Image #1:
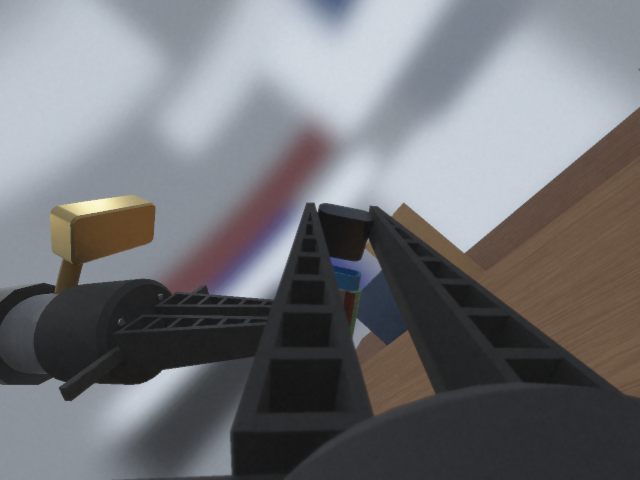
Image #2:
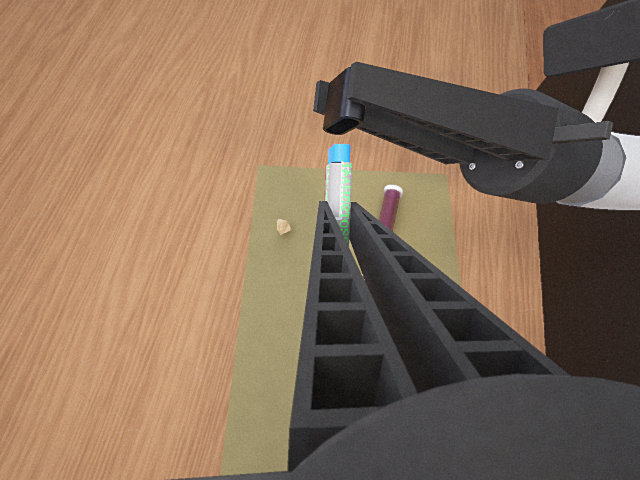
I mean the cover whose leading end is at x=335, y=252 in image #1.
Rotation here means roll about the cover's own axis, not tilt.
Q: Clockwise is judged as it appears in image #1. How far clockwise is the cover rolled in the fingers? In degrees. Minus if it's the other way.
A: 5
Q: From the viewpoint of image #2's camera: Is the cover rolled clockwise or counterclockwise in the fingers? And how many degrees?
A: 5 degrees counterclockwise
